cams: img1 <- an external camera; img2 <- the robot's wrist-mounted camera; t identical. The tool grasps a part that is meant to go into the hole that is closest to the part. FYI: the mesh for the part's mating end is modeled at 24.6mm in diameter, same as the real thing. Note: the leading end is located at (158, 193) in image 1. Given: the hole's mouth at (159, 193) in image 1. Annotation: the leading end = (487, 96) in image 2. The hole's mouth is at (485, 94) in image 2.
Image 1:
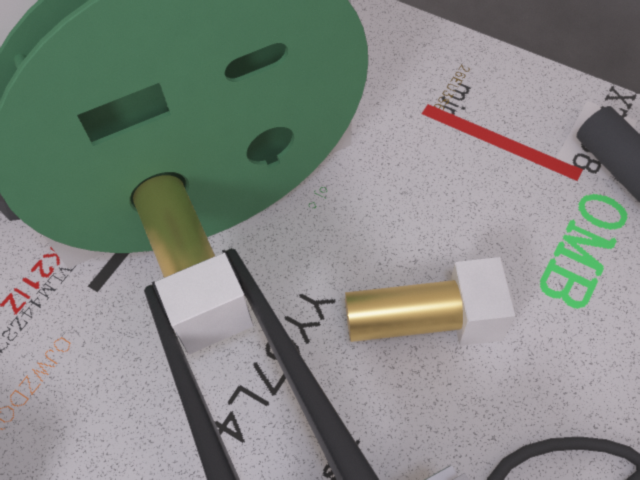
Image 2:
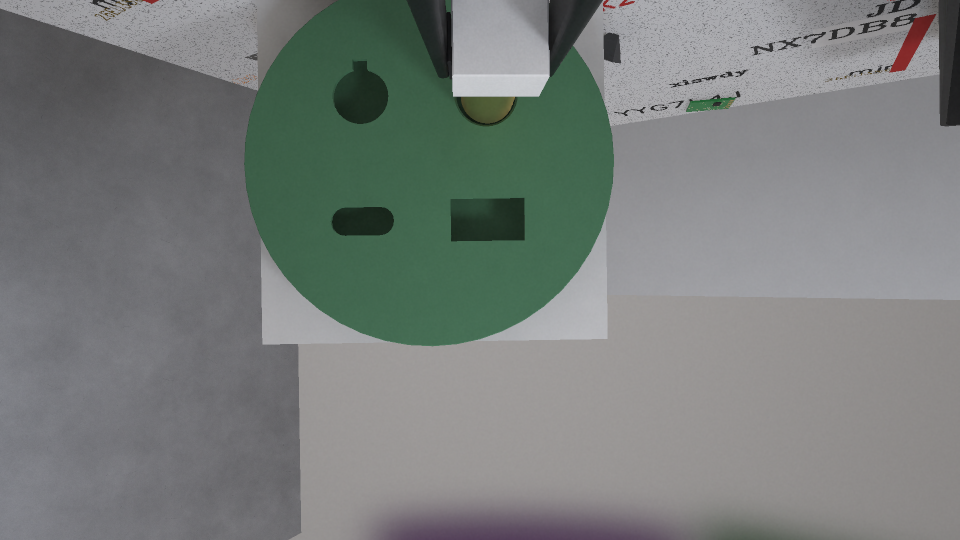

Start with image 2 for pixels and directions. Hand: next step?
Swing the part's back end 2° left, pivoting on its leading end. Move the part 1.2 mm farther from the camera. Then push it straight in.
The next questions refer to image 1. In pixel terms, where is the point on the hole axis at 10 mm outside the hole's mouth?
(167, 209)
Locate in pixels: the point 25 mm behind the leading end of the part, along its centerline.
(175, 233)
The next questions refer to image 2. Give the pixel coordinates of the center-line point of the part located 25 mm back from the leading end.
(490, 79)
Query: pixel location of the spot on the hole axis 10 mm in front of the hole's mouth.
(486, 87)
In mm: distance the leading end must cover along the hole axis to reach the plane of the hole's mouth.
0.7 mm
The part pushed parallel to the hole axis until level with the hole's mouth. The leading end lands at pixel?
(487, 97)
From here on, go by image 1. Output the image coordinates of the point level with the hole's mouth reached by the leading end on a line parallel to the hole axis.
(158, 192)
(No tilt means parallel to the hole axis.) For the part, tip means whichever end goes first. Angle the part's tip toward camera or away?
toward
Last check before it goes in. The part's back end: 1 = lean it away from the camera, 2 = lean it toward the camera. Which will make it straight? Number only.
1
